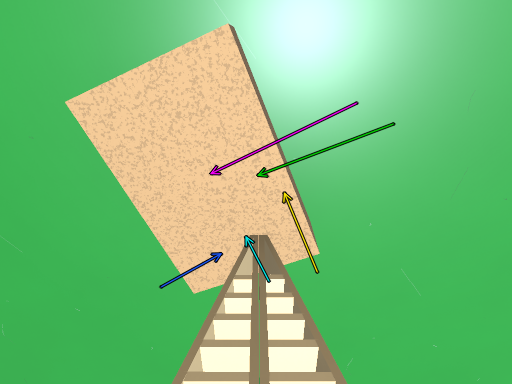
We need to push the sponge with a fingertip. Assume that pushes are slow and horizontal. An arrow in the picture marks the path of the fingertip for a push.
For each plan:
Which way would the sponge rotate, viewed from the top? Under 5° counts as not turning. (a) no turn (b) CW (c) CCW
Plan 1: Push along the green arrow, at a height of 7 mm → b
